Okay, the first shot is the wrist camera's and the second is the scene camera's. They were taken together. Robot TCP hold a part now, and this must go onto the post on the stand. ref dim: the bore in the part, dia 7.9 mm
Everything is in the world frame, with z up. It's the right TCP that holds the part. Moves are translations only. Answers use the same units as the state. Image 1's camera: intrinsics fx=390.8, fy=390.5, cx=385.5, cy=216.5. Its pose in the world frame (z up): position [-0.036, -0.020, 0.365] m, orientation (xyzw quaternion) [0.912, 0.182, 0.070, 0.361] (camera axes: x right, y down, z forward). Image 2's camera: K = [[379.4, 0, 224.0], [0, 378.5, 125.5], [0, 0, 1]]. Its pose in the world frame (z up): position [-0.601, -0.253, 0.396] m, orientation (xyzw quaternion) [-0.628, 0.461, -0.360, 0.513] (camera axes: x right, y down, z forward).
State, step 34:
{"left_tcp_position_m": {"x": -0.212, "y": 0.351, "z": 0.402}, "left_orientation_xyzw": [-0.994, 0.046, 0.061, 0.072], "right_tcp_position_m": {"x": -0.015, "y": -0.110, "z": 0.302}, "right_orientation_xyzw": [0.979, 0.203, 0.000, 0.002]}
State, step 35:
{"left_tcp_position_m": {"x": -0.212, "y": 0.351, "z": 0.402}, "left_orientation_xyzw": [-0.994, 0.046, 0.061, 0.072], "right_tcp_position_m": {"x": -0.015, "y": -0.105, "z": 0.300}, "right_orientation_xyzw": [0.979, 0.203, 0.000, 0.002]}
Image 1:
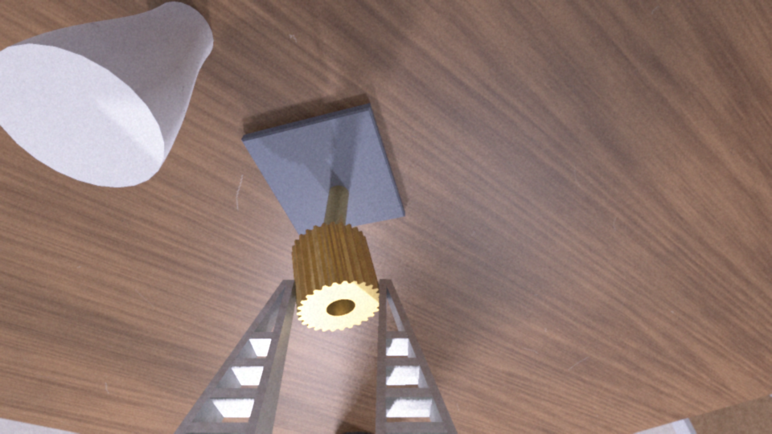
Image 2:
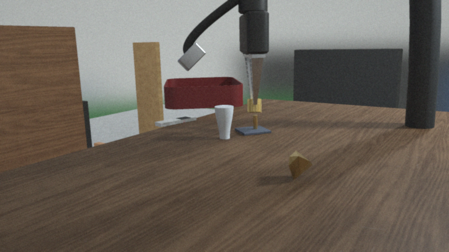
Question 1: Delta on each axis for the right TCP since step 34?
{"x": 0.000, "y": 0.005, "z": -0.002}

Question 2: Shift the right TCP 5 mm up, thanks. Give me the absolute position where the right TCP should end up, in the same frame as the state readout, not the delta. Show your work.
Now at {"x": -0.015, "y": -0.105, "z": 0.300}
Move by {"x": 0.000, "y": 0.000, "z": 0.005}
x: -0.015 + 0.000 = -0.015
y: -0.105 + 0.000 = -0.105
z: 0.300 + 0.005 = 0.305
Answer: {"x": -0.015, "y": -0.105, "z": 0.305}
